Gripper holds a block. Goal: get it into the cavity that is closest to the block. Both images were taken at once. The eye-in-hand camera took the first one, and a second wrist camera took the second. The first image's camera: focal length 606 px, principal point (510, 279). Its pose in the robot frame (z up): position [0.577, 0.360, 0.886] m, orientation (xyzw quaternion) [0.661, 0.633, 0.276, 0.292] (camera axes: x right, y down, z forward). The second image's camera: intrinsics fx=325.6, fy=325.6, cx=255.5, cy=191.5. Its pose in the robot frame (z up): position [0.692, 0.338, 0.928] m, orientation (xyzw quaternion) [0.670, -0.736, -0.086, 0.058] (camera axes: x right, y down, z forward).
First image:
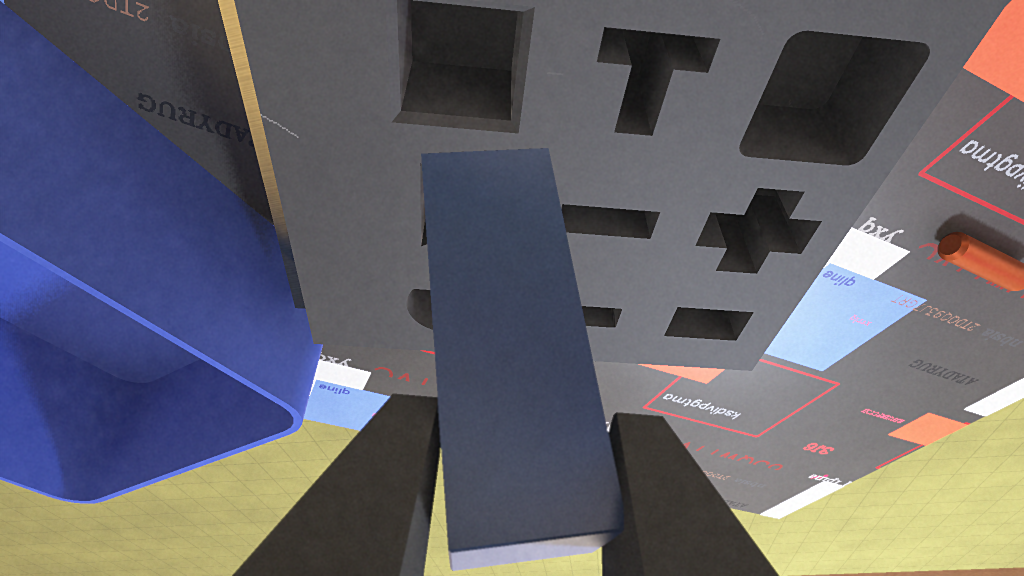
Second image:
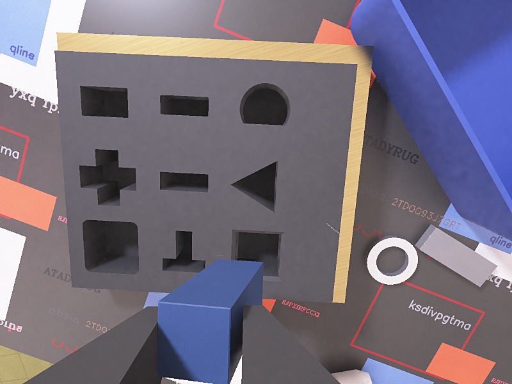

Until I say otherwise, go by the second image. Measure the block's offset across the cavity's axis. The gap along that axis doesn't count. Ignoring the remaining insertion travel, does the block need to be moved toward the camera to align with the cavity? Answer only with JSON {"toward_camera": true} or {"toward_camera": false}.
{"toward_camera": false}
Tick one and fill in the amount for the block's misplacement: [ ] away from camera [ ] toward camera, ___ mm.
Toward camera, 1.5 mm
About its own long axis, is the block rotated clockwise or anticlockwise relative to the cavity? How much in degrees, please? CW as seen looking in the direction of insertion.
2° anticlockwise
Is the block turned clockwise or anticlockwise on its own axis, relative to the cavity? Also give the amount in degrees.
2° anticlockwise
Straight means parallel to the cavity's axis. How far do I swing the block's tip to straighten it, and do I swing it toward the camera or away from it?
11°, toward the camera
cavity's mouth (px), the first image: (457, 69)
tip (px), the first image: (483, 190)
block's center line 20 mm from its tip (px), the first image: (498, 308)
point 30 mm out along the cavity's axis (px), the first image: (444, 170)
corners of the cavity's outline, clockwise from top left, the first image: (395, 2), (523, 15), (510, 125), (399, 115)
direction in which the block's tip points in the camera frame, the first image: [-0.13, -0.86, 0.50]
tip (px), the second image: (240, 283)
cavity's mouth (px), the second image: (257, 255)
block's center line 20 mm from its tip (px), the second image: (226, 300)
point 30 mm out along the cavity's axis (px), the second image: (255, 286)
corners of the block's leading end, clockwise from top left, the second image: (218, 258), (263, 261), (262, 308), (217, 304)
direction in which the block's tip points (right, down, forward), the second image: [0.17, 0.00, 0.99]
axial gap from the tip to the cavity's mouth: 3.16 cm
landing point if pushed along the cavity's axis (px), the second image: (245, 251)
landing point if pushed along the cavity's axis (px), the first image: (489, 81)
